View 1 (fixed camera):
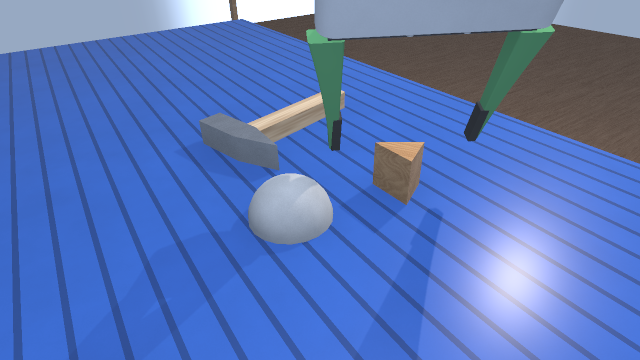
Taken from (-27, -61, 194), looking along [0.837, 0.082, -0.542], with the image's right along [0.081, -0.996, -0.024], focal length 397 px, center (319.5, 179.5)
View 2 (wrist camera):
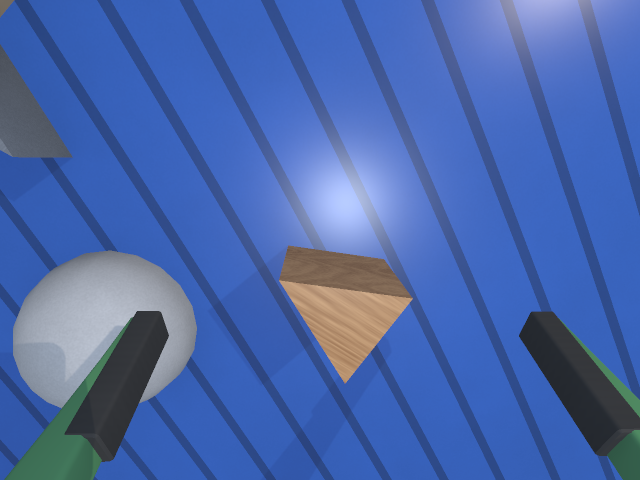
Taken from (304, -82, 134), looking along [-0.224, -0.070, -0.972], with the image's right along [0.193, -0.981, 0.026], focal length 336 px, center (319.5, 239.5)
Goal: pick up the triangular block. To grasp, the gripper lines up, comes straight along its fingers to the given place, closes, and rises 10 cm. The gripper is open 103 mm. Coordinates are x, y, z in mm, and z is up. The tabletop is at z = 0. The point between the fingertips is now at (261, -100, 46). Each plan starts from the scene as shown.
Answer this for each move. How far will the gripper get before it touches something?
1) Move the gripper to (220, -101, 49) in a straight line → All the way
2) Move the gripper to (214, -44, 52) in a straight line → All the way
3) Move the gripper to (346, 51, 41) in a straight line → All the way
